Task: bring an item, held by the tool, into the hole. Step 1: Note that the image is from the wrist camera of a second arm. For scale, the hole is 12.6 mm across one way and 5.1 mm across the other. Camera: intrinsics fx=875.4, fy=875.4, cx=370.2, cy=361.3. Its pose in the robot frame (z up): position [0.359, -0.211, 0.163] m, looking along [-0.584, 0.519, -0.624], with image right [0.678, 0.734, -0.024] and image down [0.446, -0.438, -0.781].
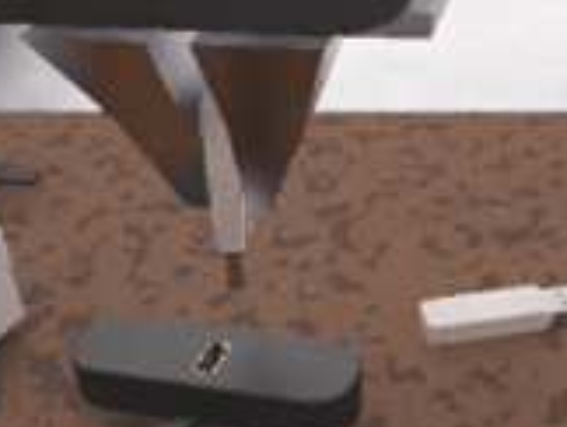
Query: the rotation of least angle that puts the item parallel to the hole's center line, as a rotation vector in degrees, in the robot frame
[1, 0, 0]
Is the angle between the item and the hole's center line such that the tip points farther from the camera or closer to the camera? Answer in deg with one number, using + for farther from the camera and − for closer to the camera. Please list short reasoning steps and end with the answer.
If it were straight, the item would be seen about 57° from end-on
It's seen about 58° from end-on
Its tail end leans 58 - 57 = 1° farther from the camera, so its tip points closer to the camera
Final answer: -1
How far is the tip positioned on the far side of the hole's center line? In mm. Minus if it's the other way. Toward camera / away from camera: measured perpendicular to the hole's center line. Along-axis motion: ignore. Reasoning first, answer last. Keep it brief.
Tip at [238, 278], hole at [212, 357]
Gap along the axis ≈ 19.9 mm
Pushed straight in, it lands at [247, 337]
Its miss has a component of 15.0 px farther from the camera
Scale that way ≈ 2.14 px/mm
Offset = 15.0 / 2.14 = 7.0 mm
Final answer: 7.0
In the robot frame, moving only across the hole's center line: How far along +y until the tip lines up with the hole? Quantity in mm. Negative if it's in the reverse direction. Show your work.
Move right ≈ -10.4 mm, along [0.50, 0.86, 0.00]
Move farther from the camera ≈ -7.0 mm, along [-0.86, 0.50, 0.00]
y: -10.4 × 0.86 + -7.0 × 0.5 = -12.4 mm
Final answer: -12.4
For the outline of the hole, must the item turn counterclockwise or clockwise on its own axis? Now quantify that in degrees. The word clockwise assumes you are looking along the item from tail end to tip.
Hard to tell from this view: somewhere between 22 deg clockwise and 9 deg counterclockwise. I'd look again from closer, or from another side.
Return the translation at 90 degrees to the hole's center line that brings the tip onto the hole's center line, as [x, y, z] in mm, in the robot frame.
[0.8, -12.6, 0.0]
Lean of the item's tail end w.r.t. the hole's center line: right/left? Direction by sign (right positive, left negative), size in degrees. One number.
1
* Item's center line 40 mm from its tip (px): [222, 137]
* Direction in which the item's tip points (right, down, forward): [0.01, 0.79, 0.61]
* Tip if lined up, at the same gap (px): [201, 297]
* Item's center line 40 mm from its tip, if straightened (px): [219, 138]
